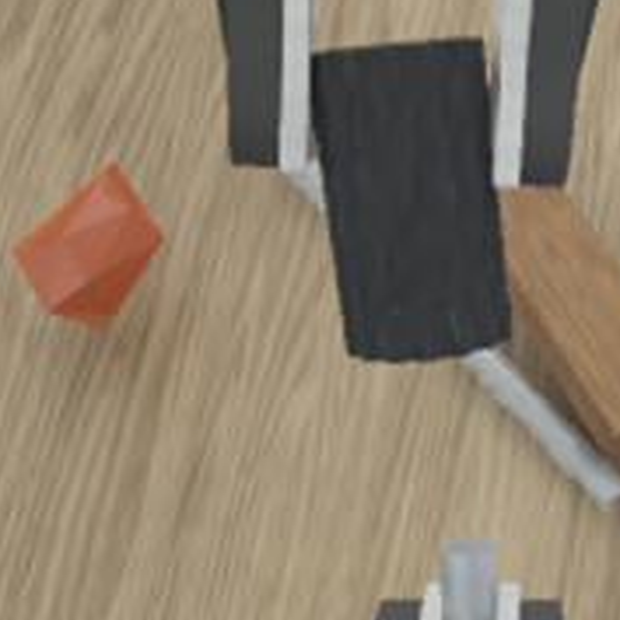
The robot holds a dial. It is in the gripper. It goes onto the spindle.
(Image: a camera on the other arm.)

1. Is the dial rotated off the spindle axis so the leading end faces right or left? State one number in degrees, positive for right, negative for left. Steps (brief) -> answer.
Leading end at (429, 341)
20 mm back along its center line: (399, 92)
If it were straight, that would be at (422, 90)
The difference has a component of 23.4 px left
At about 12.85 px/mm, that's 23.4 / 12.85 = 1.8 mm
Its tail end leans asin(1.8 / 20) = 5° that way, so its leading end points right
So: +5
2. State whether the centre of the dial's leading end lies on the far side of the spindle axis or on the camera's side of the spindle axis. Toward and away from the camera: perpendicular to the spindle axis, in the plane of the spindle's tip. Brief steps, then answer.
Leading end at (429, 341), spindle at (468, 544)
Gap along the axis ≈ 19.0 mm
Pushed straight on, it lands at (434, 553)
Its miss has a component of 8.1 px towards the camera
Scale that way ≈ 4.19 px/mm
Offset = 8.1 / 4.19 = 1.9 mm
So: Camera's side
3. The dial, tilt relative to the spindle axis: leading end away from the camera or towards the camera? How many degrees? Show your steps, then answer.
If it were straight, the dial would be seen about 77° from end-on
It's seen about 77° from end-on
Its tail end leans 77 - 77 = 0°
So: 0°
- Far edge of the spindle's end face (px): (468, 534)
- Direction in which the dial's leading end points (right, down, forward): [0.09, 0.93, 0.35]
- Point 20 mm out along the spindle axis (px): (464, 324)
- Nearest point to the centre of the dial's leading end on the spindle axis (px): (465, 335)
